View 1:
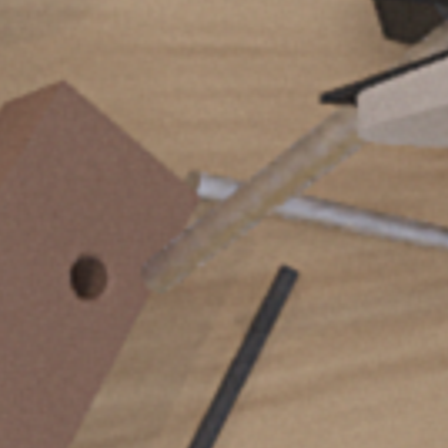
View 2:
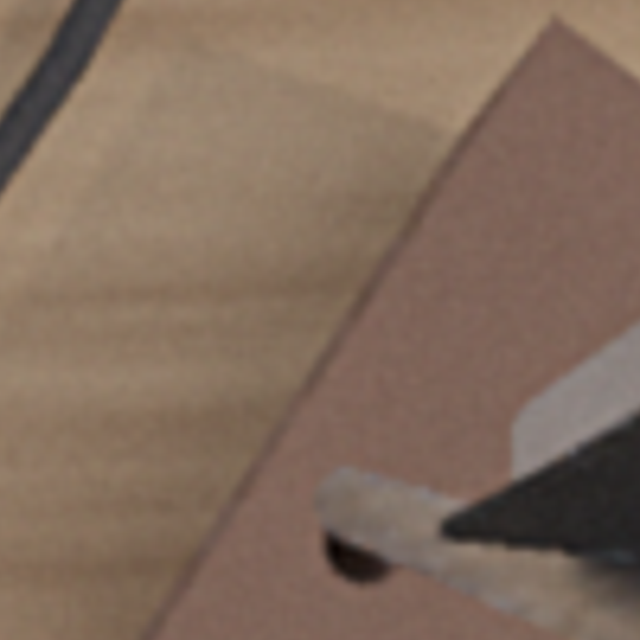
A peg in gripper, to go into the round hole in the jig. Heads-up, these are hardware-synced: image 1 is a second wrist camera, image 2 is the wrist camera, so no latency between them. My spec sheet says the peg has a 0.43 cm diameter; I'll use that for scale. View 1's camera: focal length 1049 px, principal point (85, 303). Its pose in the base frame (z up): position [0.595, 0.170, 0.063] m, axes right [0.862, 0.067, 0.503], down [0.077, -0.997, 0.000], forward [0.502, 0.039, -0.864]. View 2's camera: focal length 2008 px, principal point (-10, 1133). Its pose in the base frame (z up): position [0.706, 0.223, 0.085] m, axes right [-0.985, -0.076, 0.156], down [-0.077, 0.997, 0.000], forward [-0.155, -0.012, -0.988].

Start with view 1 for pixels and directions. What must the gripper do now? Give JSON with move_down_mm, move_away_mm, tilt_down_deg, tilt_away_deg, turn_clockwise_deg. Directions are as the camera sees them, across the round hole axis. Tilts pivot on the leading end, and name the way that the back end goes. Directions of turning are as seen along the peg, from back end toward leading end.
{"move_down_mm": -0.2, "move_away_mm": -4.1, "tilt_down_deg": 23, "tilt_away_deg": -3, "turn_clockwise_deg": 0}
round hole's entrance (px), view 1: (91, 277)
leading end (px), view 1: (156, 276)
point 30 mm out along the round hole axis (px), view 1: (243, 271)
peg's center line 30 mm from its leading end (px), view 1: (321, 149)
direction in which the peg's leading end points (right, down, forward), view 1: [-0.49, 0.39, 0.78]
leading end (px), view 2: (346, 502)
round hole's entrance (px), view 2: (363, 542)
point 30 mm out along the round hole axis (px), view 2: (547, 383)
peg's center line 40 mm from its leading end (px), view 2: (581, 591)
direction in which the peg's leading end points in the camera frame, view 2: [-0.12, -0.39, 0.91]
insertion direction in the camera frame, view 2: [-0.16, 0.00, 0.99]
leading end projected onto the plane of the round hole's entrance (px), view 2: (306, 539)
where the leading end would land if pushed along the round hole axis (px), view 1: (118, 278)
